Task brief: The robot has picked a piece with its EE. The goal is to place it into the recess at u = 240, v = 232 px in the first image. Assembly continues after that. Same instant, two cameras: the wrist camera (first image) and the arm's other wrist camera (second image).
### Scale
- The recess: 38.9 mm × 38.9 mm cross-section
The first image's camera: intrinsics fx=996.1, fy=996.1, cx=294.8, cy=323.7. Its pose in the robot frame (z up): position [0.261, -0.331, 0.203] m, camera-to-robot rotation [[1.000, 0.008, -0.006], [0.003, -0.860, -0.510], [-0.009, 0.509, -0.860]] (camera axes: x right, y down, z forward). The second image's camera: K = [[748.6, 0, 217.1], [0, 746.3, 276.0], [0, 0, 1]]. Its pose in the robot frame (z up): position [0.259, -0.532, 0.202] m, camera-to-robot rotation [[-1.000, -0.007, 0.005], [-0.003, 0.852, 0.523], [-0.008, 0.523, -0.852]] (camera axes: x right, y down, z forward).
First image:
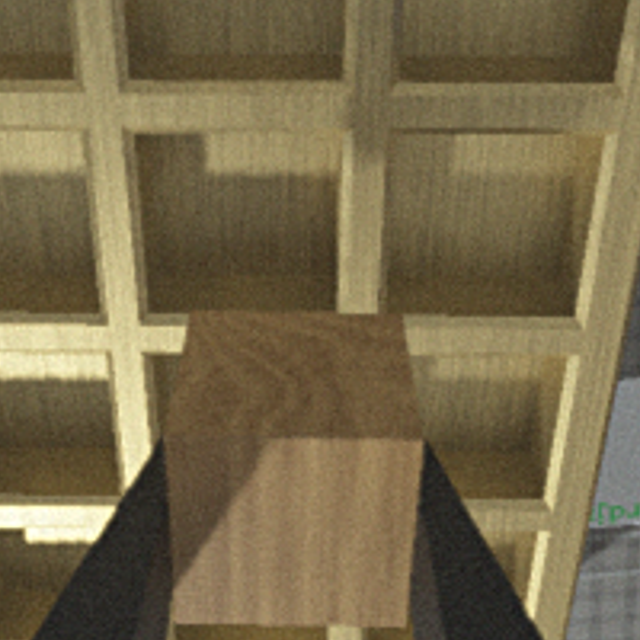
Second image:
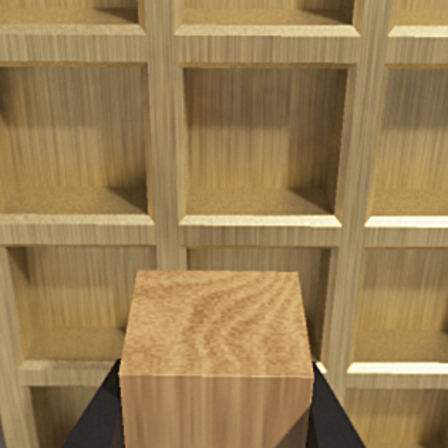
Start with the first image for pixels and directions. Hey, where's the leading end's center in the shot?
[294, 399]
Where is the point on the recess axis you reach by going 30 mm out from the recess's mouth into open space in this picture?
[230, 309]
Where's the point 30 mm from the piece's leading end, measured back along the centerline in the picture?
[292, 513]
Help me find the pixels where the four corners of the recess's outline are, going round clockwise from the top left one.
[132, 135], [343, 137], [338, 319], [147, 318]
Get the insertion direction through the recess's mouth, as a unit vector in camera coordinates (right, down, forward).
[0.01, -0.51, 0.86]
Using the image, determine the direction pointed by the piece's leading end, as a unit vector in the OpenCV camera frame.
[0.01, -0.49, 0.87]
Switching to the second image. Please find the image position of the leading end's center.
[216, 334]
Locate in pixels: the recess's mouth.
[256, 311]
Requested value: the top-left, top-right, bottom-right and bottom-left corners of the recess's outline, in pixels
[186, 251], [331, 252], [320, 367], [188, 366]
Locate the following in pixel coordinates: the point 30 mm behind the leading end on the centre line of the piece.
[215, 426]
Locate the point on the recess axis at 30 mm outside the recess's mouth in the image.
[261, 380]
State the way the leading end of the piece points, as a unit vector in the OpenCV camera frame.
[0.01, -0.54, 0.84]
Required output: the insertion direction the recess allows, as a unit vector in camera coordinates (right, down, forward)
[0.01, -0.52, 0.85]
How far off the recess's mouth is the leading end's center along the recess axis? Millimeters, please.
33.2 mm
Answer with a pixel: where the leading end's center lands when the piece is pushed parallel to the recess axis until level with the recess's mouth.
[217, 261]
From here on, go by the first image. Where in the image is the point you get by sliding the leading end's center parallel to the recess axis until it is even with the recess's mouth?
[296, 305]
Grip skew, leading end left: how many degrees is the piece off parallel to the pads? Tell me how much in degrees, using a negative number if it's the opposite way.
-0.2
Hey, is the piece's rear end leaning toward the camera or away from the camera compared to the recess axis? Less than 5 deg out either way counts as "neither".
neither
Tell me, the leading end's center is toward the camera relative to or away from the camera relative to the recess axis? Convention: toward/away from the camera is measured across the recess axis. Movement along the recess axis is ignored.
Away
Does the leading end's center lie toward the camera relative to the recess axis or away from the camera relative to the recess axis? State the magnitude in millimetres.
Away, 15.4 mm
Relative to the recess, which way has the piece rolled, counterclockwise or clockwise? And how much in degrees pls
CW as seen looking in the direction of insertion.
Clockwise, 0.6 deg
